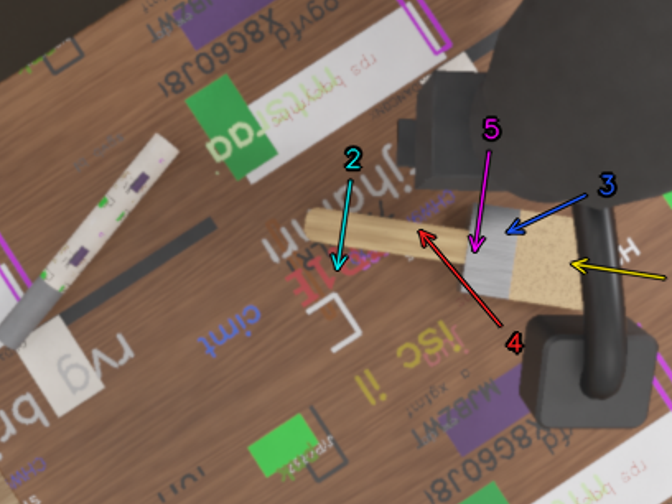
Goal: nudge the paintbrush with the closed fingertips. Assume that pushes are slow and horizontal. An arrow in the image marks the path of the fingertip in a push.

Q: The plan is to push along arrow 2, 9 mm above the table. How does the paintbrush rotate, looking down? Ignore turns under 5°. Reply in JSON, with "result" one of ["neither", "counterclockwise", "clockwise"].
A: {"result": "counterclockwise"}
